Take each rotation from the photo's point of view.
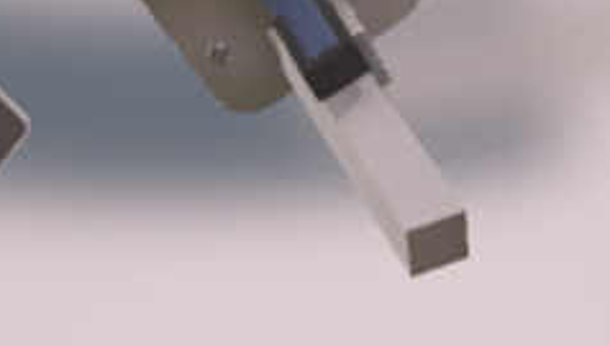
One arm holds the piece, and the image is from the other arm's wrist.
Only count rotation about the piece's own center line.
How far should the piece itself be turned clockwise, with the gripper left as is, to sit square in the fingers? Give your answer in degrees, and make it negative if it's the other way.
-20
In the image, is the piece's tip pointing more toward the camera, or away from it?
Toward
